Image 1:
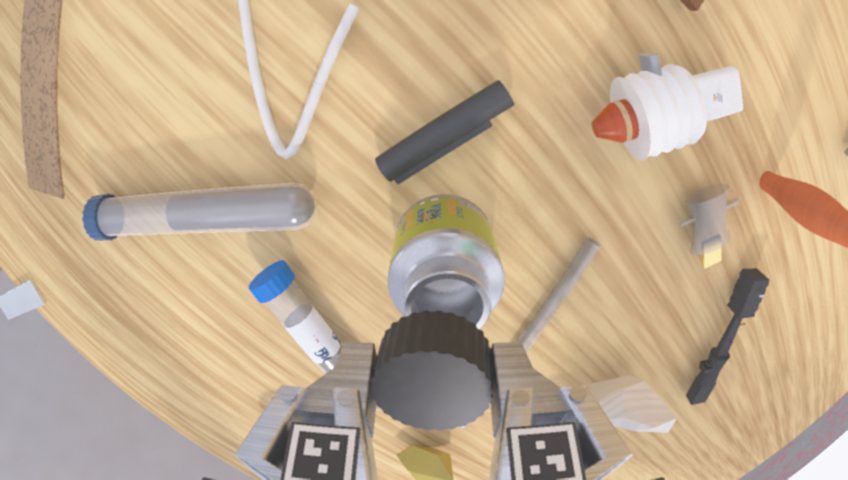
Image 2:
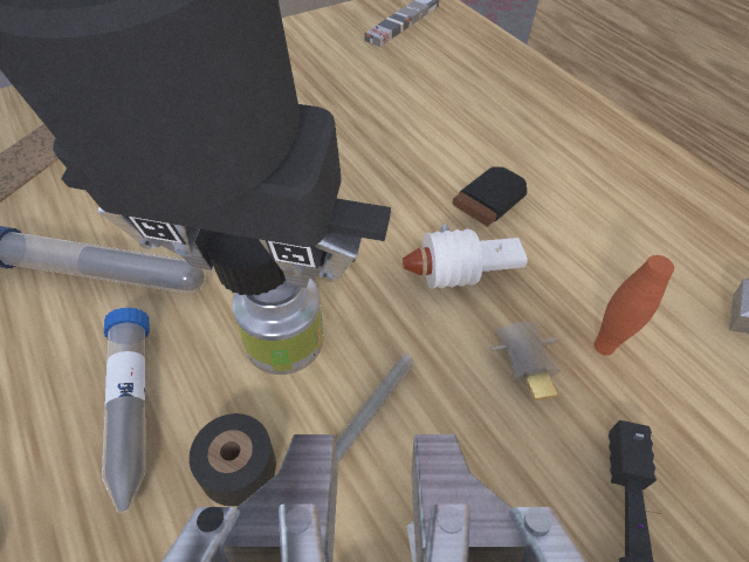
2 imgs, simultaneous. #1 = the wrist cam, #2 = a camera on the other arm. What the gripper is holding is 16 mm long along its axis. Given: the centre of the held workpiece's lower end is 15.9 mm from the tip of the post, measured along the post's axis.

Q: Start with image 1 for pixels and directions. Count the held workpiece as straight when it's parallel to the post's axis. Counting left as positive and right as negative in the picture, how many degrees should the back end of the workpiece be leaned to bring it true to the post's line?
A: -4.0°

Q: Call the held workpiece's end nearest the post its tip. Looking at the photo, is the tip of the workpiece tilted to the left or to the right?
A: To the right.

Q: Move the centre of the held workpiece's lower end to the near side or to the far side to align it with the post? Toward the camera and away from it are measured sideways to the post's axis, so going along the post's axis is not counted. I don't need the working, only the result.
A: Near side

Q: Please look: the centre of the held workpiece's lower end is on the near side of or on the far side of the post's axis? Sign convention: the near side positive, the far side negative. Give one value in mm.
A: -4.4

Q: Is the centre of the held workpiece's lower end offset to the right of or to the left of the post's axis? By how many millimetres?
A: Left, 4.1 mm

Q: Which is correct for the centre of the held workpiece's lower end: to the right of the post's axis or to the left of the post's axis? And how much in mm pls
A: Left, 4.1 mm
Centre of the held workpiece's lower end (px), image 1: (435,353)
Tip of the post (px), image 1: (447,309)
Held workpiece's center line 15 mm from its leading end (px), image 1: (431,391)
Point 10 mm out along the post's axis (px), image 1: (448,329)
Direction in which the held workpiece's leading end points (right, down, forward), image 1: [0.07, -0.44, 0.89]
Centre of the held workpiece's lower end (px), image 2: (256,265)
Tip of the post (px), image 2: (272,281)
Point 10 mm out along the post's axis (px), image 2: (270,267)
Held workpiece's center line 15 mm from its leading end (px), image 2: (248,241)
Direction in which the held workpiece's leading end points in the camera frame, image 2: [0.04, 0.63, 0.78]
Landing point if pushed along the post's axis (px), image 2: (261,288)
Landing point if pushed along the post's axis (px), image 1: (435,320)

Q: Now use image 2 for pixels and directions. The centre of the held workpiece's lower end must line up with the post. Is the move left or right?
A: Right

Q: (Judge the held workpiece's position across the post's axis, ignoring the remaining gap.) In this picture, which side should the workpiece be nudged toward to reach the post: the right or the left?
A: It should be nudged toward the right.
